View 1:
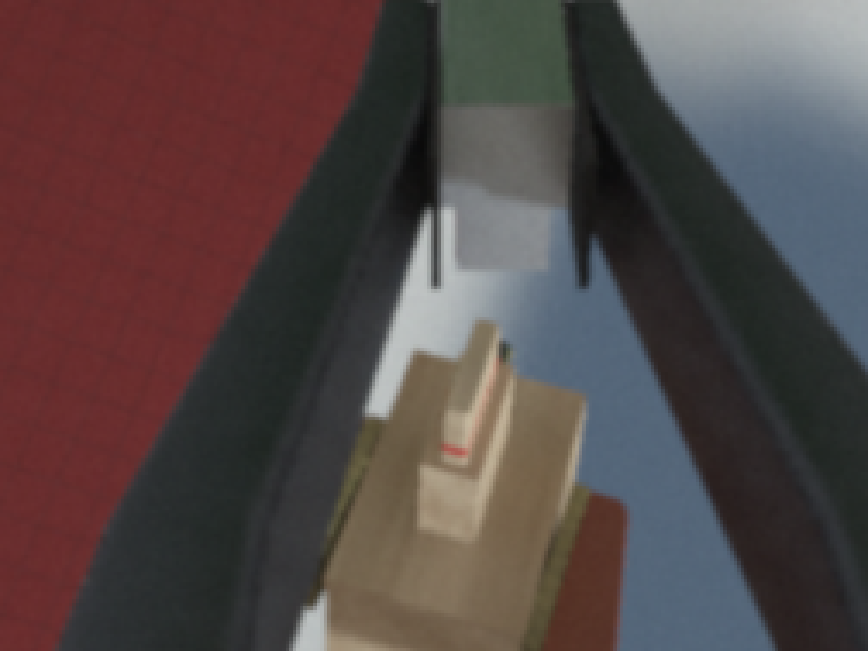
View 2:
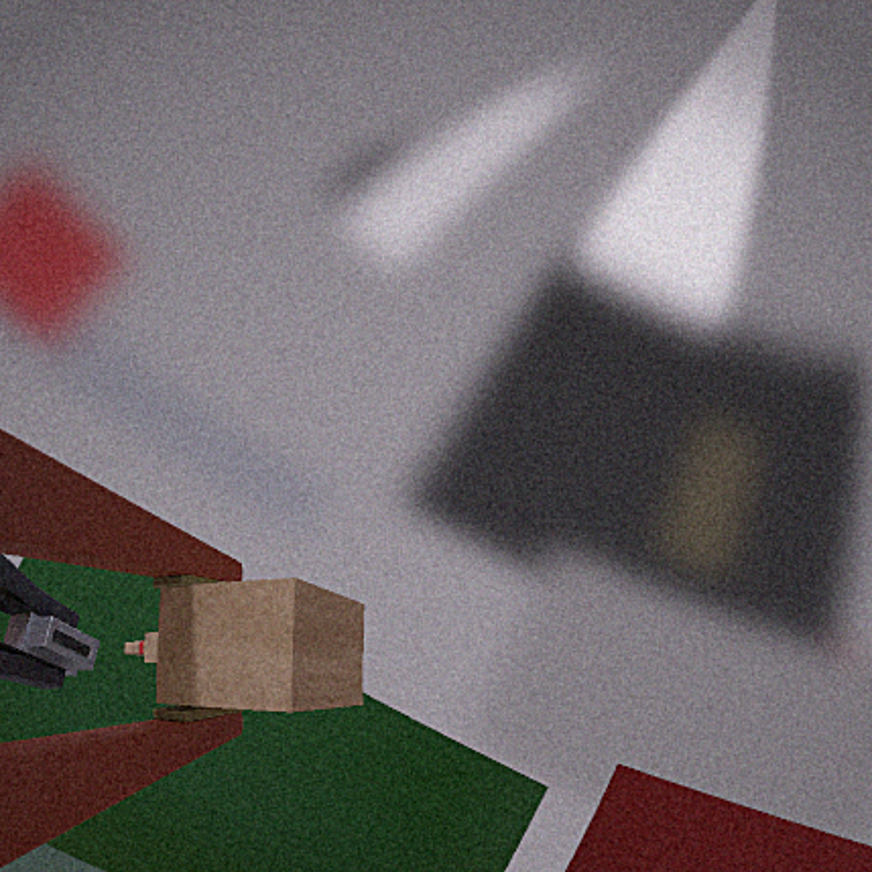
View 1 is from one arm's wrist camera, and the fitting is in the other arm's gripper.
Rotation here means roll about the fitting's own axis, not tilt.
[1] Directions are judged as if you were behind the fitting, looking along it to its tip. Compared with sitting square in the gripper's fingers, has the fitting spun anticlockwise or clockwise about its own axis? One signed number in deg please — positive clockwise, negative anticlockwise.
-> 3
